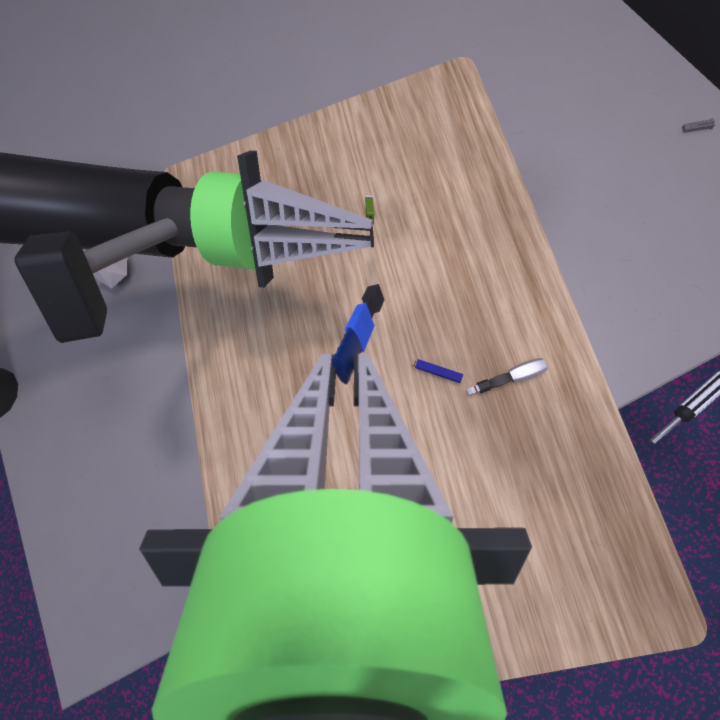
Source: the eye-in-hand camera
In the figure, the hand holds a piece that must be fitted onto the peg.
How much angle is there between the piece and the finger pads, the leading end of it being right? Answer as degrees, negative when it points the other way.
14
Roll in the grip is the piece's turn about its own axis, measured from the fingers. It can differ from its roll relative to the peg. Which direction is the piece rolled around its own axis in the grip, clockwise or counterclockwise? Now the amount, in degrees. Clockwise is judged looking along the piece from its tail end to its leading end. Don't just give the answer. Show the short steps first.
Across its leading end, its midline runs from (370, 294) to (382, 291)
Square in the fingers, that would run from (369, 292) to (382, 293)
So it's rolled about 21° counterclockwise
Final answer: 21° counterclockwise
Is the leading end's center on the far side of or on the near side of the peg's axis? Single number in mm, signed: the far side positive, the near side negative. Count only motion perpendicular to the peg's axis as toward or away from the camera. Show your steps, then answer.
Leading end at (376, 293), peg at (372, 243)
Gap along the axis ≈ 65.8 mm
Pushed straight on, it lands at (372, 249)
Its miss has a component of 5.3 px to the far side
Scale that way ≈ 1.4 px/mm
Offset = 5.3 / 1.4 = 3.8 mm
Final answer: 3.8
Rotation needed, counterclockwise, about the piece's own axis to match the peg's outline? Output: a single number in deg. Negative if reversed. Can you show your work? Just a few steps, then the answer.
Across its leading end, its midline runs from (370, 294) to (382, 291)
Matched to the peg, that would run from (369, 292) to (382, 293)
So it's rolled about 21° counterclockwise
Final answer: -21
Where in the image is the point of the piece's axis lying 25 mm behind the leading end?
(366, 315)
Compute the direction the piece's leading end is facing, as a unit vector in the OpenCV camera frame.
[0.24, -0.58, 0.78]
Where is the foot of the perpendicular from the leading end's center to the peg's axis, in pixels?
(376, 287)
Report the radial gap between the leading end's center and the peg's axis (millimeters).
3.8
